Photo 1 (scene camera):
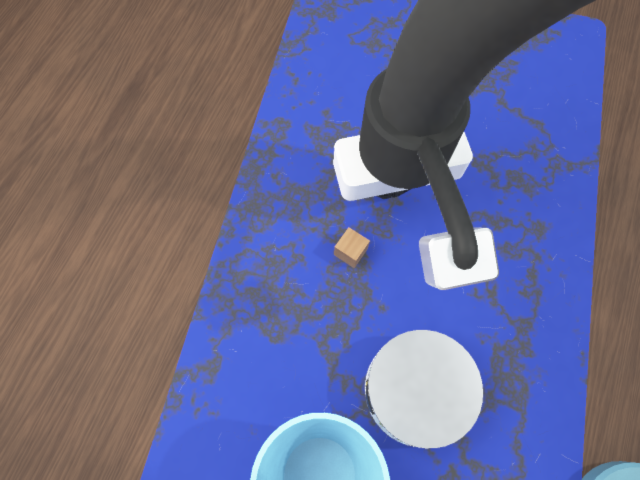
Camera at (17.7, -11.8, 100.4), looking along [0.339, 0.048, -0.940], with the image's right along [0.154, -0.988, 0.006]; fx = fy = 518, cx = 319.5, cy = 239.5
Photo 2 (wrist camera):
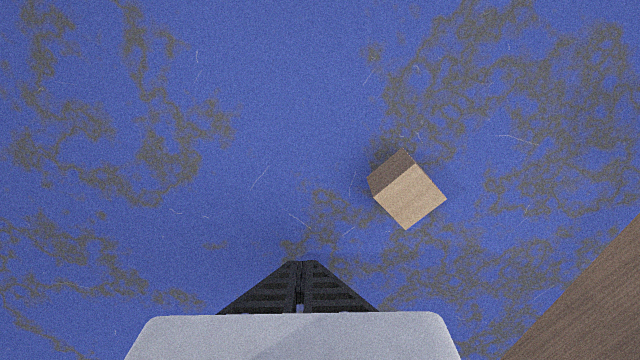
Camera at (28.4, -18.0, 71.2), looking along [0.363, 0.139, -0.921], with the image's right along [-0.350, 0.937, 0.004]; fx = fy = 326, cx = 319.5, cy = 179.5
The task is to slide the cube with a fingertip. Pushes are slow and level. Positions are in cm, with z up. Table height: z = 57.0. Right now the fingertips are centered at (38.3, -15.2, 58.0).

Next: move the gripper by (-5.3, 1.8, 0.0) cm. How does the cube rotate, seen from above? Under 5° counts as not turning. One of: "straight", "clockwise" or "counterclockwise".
clockwise
